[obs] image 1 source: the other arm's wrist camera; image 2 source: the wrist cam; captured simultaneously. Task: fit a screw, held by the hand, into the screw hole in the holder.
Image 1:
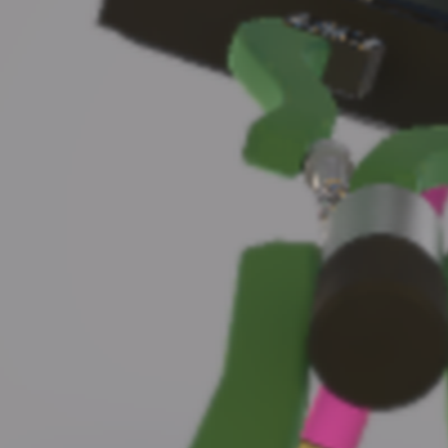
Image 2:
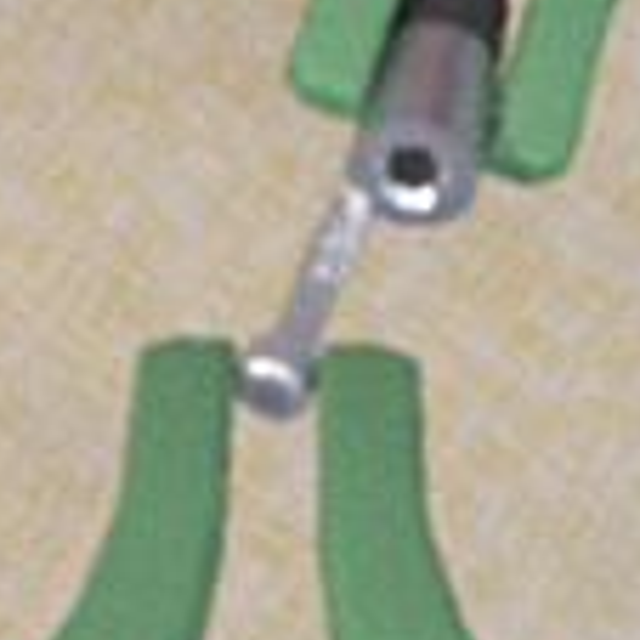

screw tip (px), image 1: (339, 231)
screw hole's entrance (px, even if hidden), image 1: (383, 241)
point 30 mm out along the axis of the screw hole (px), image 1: (386, 156)
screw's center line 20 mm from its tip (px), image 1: (328, 170)
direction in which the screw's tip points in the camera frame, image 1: [0.07, 0.36, -0.93]
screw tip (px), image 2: (352, 202)
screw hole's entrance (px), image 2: (411, 176)
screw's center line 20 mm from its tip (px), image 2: (281, 366)
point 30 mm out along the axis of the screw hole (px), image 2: (355, 424)
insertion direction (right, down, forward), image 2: [0.22, -0.67, 0.71]
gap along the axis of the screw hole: 8.5 mm
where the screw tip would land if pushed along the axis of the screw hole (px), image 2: (368, 140)
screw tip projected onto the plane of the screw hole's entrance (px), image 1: (335, 259)
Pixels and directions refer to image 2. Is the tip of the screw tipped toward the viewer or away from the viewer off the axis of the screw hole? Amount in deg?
toward, 1 degree
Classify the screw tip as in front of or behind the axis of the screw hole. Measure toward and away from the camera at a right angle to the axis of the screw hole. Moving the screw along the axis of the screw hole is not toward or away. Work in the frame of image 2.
in front
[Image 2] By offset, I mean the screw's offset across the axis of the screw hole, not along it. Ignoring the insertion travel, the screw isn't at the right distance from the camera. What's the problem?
It's too close to the camera.
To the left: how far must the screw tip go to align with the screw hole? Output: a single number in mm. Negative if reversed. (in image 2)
-4.4
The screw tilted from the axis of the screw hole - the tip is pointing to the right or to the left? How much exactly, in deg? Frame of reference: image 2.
right, 6 degrees
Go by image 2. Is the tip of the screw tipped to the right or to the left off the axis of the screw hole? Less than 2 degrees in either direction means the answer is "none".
right
